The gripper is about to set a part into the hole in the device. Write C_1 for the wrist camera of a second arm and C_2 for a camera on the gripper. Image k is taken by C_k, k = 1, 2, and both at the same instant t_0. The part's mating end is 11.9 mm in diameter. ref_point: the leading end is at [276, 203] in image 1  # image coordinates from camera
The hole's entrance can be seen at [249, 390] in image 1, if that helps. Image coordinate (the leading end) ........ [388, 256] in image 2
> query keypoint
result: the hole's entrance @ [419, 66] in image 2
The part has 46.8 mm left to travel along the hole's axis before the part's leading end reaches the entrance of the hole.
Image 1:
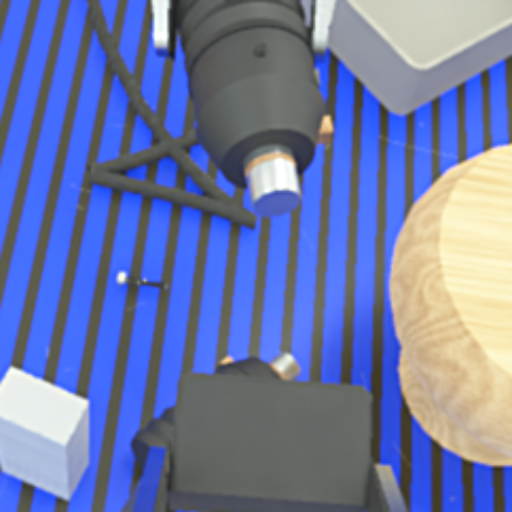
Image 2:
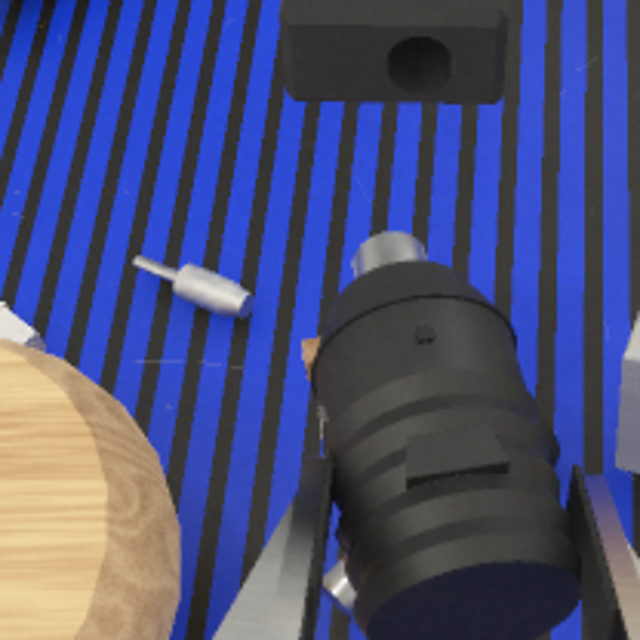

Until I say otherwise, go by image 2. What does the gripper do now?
Swing the part's tail end 13° to the left, pivoting on its leading end. Shift the part 3.3 mm to the right. Then guide it straight in.
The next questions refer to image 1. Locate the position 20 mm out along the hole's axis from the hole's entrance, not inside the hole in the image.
[255, 306]
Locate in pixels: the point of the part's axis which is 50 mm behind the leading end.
[242, 30]
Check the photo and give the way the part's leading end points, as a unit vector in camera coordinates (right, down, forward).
[0.16, 0.95, -0.26]
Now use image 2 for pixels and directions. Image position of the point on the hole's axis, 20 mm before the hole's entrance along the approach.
[415, 141]
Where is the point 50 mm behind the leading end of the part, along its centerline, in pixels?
[451, 519]
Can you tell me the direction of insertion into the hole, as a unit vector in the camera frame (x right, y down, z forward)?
[0.06, -0.85, 0.52]
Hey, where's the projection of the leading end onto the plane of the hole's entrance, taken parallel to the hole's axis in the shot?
[401, 67]
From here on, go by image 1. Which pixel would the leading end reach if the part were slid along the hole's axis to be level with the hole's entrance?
[264, 391]
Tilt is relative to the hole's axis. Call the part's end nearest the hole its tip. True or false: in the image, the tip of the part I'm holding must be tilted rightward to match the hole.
False
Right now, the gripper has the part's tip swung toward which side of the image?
Right
